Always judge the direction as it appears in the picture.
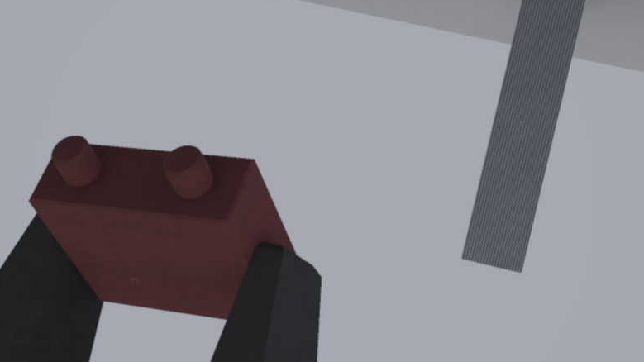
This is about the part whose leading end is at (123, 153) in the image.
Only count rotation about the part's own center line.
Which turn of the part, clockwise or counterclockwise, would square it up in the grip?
Clockwise
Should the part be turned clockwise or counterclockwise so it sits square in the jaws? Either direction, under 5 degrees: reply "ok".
Clockwise
